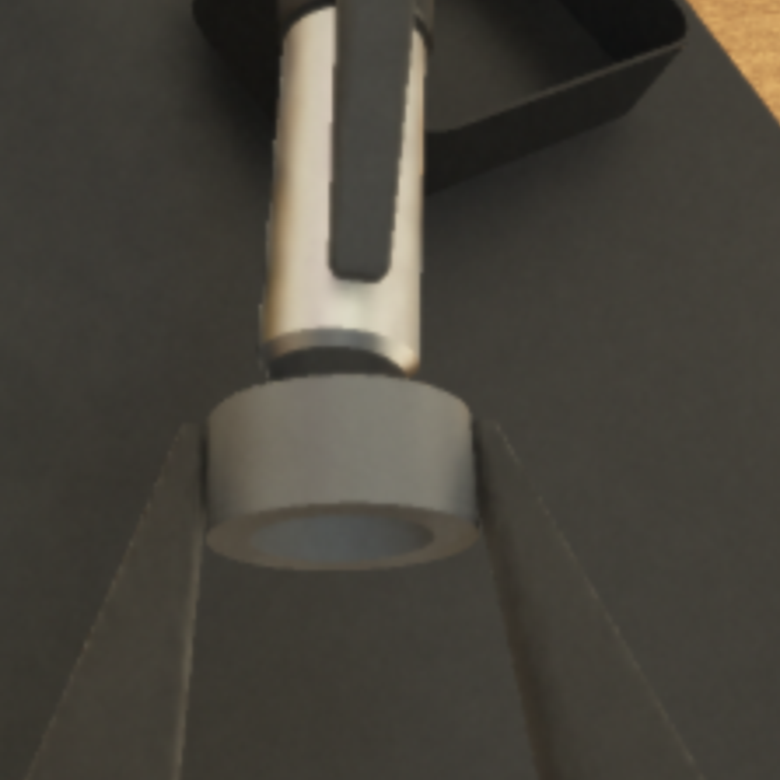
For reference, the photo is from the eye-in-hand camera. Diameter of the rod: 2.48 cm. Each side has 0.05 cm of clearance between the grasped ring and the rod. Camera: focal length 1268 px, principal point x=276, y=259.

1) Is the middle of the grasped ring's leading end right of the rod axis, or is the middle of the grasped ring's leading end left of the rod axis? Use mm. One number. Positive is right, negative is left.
1
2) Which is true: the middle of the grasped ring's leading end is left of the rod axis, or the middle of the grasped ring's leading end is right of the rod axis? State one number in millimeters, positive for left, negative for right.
-1
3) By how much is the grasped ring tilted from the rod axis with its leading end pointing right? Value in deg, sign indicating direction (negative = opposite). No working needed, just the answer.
-4
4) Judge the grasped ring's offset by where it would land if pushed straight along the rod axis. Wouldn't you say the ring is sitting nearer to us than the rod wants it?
Yes
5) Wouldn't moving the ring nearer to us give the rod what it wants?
No
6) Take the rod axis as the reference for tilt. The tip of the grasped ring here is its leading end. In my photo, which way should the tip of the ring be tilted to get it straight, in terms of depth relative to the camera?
Away from the camera
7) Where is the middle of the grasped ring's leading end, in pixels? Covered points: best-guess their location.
x=338, y=421
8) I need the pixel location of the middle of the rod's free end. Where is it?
x=337, y=374
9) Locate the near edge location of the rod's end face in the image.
x=338, y=346
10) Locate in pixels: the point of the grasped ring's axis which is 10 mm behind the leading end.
x=340, y=488
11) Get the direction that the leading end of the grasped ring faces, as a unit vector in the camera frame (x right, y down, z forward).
[-0.01, -0.89, 0.45]
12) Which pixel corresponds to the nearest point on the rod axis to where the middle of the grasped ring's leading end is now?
x=334, y=432
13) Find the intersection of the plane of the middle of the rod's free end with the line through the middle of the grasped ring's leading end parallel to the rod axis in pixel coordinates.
x=341, y=363
